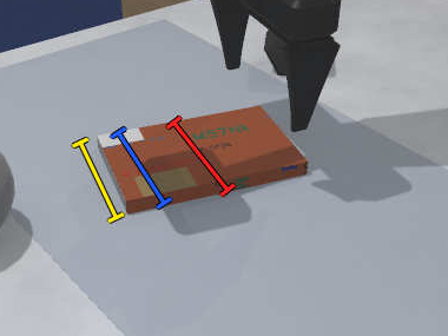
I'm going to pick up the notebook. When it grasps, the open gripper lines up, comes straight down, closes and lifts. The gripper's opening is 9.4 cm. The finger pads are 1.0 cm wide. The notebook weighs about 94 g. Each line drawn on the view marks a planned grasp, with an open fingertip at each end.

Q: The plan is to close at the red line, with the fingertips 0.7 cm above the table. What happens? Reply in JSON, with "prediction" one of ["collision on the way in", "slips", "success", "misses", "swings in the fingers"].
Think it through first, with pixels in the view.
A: Open fingertips: [173, 122] and [227, 190]
Way in: clear.
The fingers overlap it by 0.4 cm from their tips.
Width at the pads: 8.2 cm
Once gripped, the pads press on it head-on.
Weight: about 94 g
Center of mass: [200, 154], 0.3 cm horizontally from the middle of where it's gripped
The pads can hold that.
Answer: {"prediction": "success"}
